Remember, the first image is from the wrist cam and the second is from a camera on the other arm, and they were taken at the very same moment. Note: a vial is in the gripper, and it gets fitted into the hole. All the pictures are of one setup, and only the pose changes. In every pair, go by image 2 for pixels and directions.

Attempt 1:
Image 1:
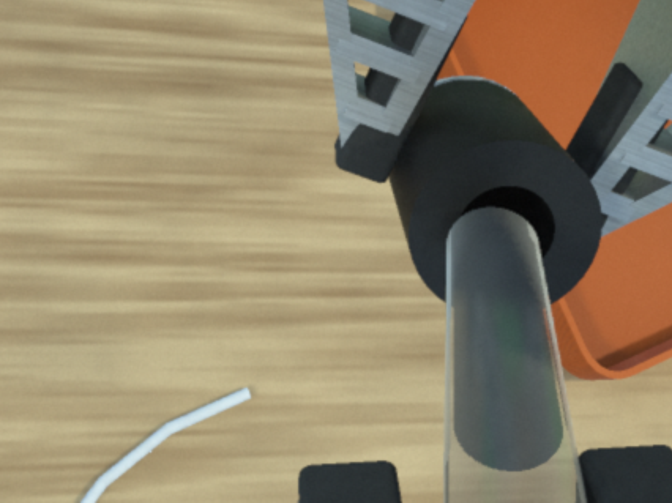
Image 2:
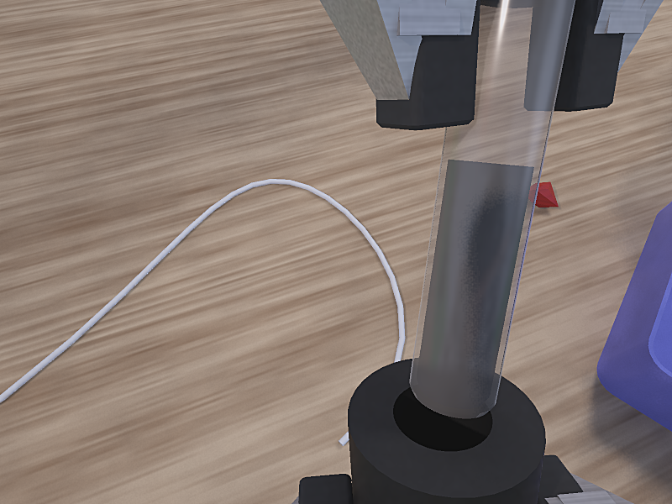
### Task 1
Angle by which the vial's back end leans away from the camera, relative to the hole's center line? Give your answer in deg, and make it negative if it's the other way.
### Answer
10
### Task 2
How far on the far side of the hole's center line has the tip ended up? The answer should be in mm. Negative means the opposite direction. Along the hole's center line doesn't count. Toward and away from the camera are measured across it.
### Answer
1.9
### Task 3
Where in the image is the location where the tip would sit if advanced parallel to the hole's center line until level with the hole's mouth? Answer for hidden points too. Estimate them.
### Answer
(450, 404)

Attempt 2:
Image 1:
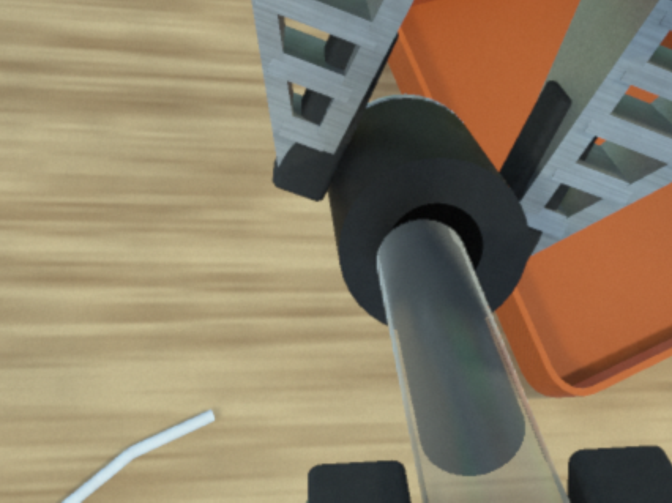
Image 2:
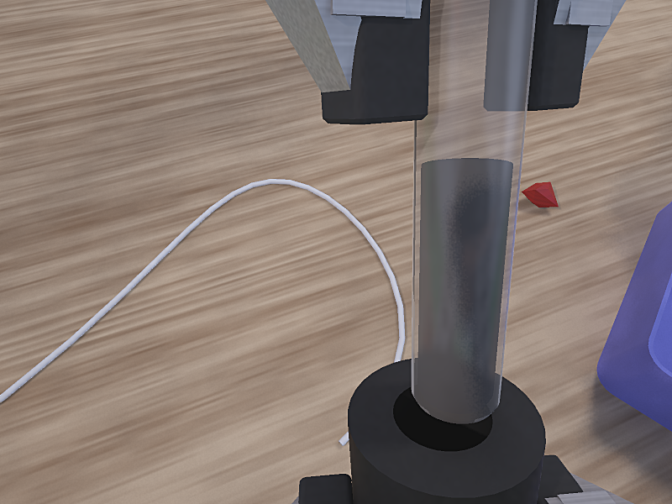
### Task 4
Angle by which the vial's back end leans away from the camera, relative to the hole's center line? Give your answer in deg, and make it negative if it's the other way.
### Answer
2
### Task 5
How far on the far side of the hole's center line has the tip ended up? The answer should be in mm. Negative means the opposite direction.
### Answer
1.5
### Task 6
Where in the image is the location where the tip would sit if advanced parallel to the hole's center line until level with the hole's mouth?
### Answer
(453, 406)

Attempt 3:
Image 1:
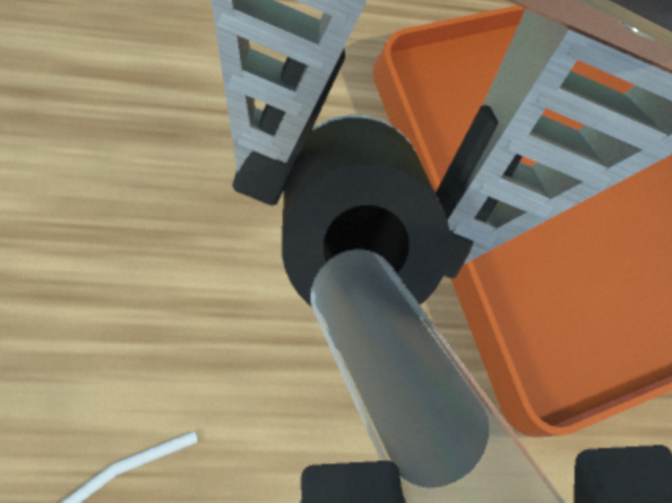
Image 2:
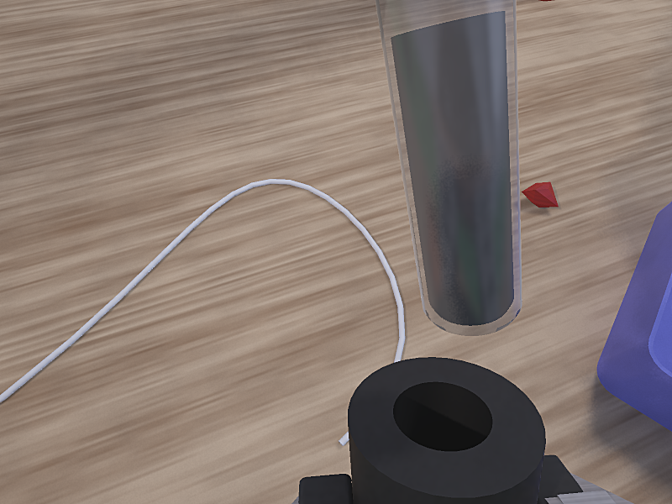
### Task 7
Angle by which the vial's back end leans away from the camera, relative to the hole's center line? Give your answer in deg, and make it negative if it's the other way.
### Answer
-9
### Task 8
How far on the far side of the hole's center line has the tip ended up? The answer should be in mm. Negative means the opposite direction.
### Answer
1.2
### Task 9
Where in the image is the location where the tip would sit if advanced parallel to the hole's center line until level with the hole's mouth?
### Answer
(465, 409)

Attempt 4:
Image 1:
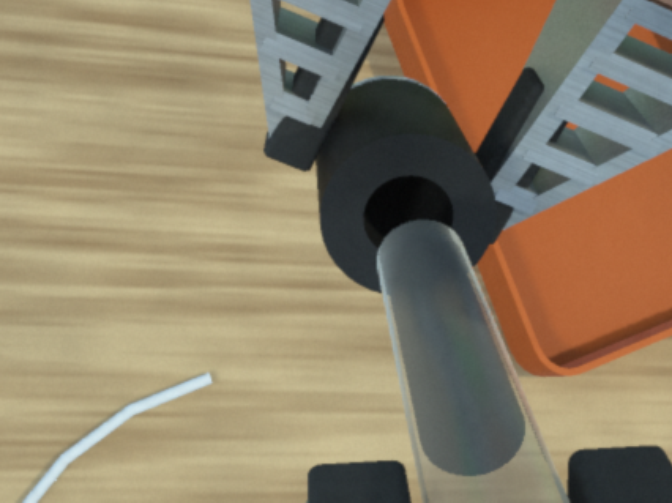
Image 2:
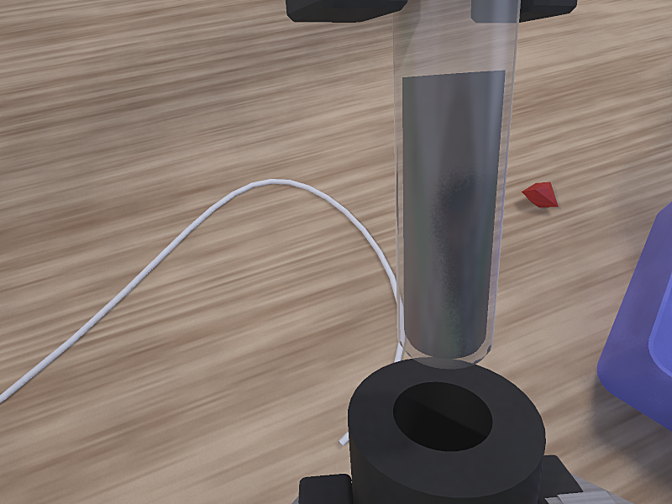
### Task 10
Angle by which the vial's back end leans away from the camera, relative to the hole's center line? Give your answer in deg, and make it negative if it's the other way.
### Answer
0
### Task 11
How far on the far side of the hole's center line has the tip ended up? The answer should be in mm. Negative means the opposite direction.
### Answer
0.0
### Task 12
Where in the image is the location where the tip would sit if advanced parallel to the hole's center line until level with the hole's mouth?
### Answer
(441, 413)

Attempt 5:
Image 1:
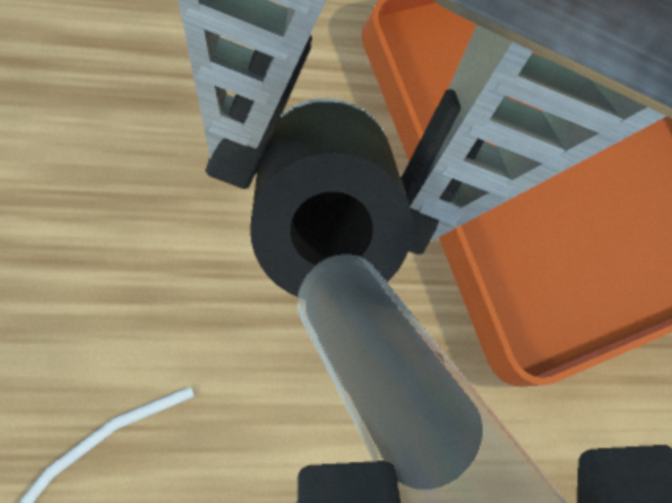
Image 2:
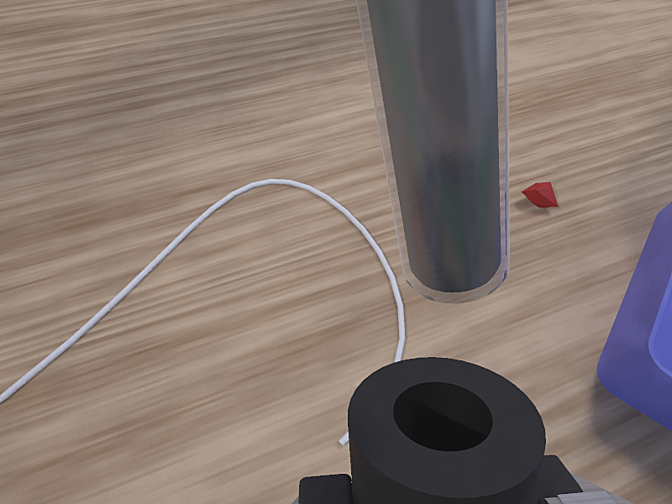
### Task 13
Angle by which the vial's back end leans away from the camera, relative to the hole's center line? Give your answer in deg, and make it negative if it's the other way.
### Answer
-13
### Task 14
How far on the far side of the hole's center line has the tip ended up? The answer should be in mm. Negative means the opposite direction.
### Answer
-1.1
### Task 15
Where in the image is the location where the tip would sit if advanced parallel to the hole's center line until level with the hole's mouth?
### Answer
(449, 420)
